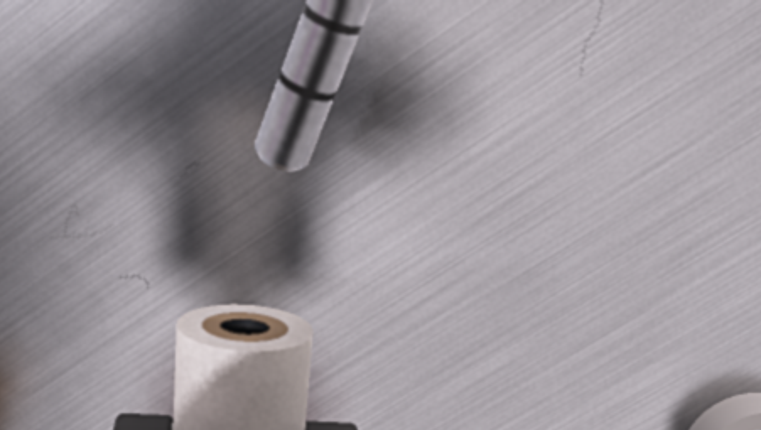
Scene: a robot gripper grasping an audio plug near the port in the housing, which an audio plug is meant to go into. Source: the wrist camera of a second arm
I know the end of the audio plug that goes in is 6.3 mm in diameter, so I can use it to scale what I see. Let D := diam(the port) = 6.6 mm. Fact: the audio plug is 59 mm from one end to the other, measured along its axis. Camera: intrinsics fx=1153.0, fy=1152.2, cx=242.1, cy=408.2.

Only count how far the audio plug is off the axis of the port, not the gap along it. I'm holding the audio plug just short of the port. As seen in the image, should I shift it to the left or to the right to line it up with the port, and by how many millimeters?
To the left, 2.8 mm

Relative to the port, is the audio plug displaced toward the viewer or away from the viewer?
Toward the viewer

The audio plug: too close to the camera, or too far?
Too close

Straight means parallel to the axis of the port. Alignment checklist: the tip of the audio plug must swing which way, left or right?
right

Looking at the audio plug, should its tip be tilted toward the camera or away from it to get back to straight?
toward
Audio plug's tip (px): [278, 161]
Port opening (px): [245, 326]
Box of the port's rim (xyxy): [219, 318, 270, 335]
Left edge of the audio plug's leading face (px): [259, 155]
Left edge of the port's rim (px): [219, 325]
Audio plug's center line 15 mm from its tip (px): [326, 35]
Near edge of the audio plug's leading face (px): [276, 169]
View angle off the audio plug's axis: 68 degrees
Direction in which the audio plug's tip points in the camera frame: [-0.32, 0.77, 0.55]
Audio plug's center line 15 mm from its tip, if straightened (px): [287, 22]
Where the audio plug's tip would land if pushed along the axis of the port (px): [265, 358]
